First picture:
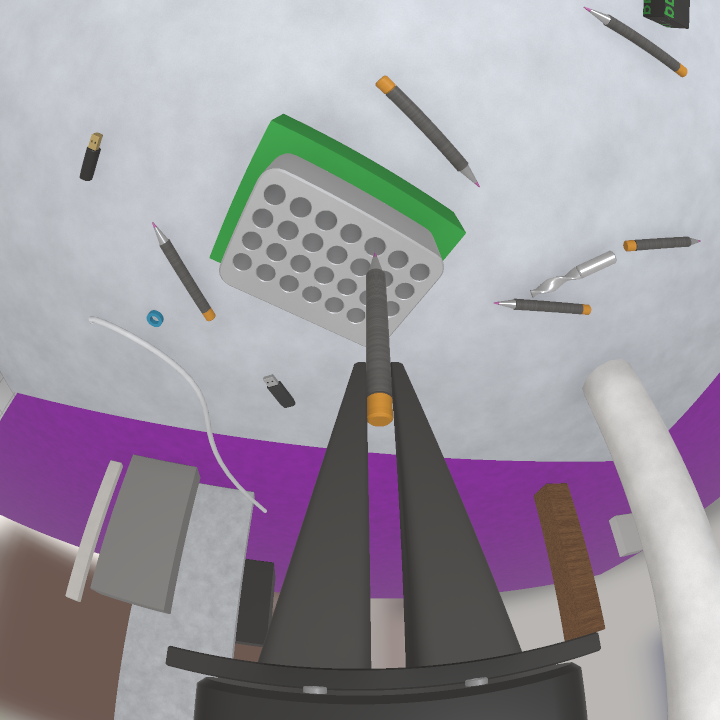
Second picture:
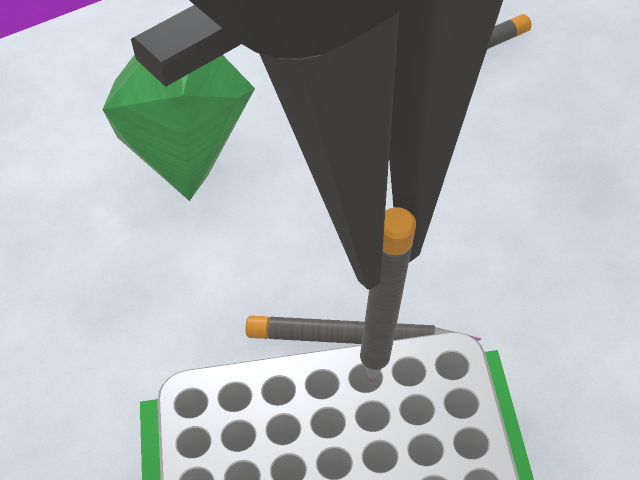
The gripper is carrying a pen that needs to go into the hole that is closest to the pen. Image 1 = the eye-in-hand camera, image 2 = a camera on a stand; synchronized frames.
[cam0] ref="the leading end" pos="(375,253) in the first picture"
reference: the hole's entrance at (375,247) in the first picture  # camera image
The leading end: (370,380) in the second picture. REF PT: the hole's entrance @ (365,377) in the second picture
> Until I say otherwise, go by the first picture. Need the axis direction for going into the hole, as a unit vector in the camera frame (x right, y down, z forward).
[0.00, -0.68, 0.73]
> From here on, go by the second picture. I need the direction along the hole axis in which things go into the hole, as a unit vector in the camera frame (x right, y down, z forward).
[0.06, 0.62, 0.78]
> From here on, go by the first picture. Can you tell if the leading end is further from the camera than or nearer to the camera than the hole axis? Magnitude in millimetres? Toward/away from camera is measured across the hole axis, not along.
Further, 3.0 mm
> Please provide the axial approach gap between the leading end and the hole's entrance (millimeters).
1.7 mm
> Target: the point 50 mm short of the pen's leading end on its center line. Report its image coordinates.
(377,316)
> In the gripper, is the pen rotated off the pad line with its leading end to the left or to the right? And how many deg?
Right, 1 degree
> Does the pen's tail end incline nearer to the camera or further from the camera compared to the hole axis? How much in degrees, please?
Further, 9 degrees
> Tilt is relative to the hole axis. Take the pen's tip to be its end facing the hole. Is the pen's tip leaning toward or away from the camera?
It's leaning toward the camera.
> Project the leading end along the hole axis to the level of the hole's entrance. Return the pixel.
(374,251)
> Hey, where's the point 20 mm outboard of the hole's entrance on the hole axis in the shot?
(376,264)
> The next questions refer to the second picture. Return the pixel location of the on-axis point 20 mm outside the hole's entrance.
(364,346)
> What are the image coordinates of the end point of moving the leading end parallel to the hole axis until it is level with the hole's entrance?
(371,383)
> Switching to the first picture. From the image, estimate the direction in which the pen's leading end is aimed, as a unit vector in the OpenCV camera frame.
[0.01, -0.79, 0.62]
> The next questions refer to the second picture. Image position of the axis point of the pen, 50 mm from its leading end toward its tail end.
(381,314)
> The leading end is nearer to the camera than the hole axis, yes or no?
Yes
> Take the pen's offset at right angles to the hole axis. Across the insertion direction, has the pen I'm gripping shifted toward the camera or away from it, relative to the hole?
It has shifted toward the camera.
